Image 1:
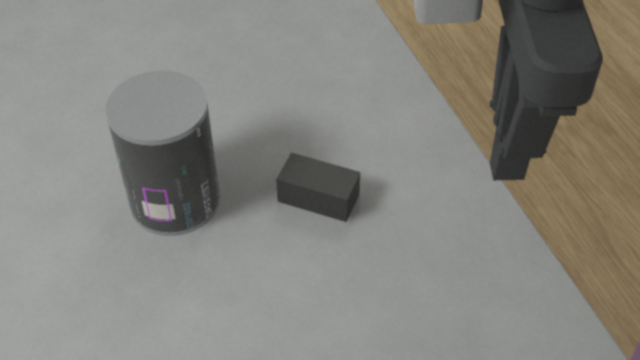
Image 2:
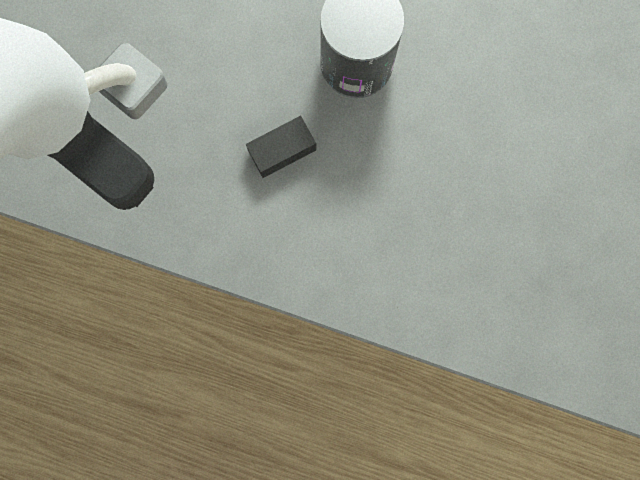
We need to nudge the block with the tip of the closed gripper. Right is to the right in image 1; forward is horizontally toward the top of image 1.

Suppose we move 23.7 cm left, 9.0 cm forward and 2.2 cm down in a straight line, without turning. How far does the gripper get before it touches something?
About 21.6 cm
